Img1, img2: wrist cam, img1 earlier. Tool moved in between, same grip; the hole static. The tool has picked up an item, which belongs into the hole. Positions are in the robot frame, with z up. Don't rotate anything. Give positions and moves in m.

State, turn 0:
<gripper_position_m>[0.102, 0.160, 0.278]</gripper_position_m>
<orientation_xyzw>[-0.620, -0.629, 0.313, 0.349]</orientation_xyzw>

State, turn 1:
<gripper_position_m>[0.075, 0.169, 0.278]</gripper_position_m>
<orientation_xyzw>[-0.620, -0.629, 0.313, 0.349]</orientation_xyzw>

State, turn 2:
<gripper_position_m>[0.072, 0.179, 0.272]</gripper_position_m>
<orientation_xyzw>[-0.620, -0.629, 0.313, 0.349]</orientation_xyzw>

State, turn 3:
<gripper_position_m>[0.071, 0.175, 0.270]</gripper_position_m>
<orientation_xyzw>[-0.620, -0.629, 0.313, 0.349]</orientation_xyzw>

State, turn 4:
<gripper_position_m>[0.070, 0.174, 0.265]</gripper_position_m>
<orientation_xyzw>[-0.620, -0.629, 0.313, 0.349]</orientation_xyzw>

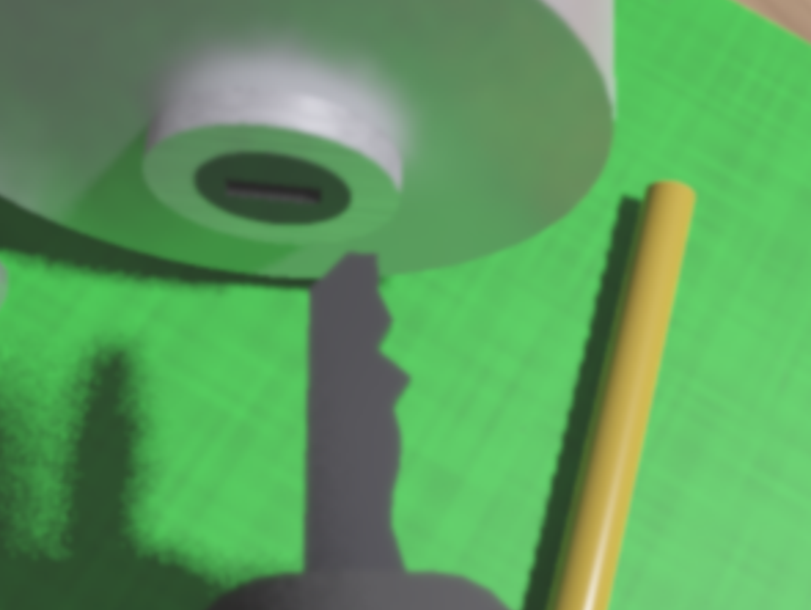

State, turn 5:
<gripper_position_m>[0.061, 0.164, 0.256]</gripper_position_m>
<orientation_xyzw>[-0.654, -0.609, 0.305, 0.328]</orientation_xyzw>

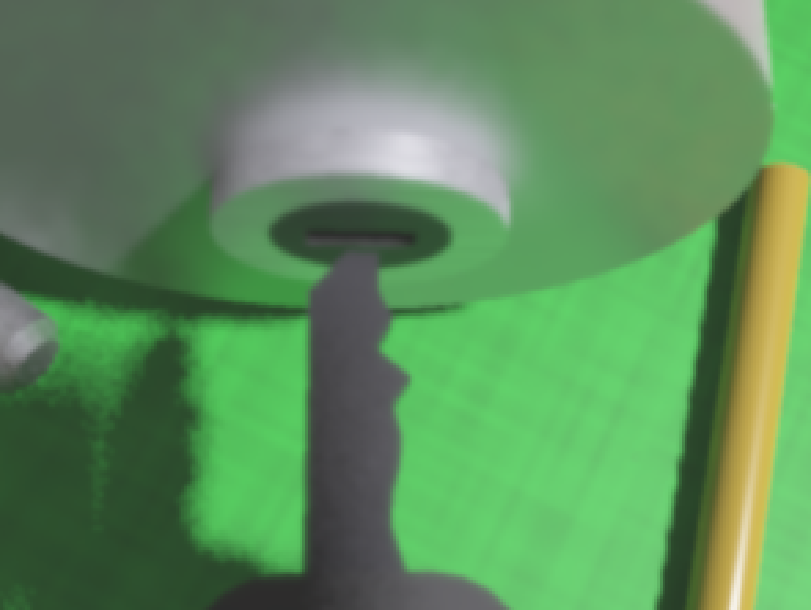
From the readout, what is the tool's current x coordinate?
0.061
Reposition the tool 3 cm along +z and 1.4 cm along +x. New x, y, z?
[0.075, 0.164, 0.286]
